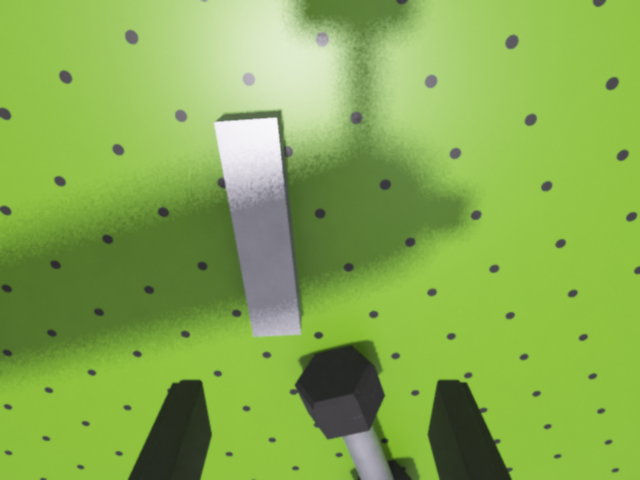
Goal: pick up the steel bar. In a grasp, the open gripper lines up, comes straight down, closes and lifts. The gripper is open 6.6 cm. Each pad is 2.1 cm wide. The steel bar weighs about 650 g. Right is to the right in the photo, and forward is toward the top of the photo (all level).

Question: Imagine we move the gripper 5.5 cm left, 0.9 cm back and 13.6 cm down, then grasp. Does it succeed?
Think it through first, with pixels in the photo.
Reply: Open fingertips: (172, 230) and (283, 230)
Their height above the table: 0.5 cm
Way in: a finger hits the steel bar at (292, 255).
Answer: No
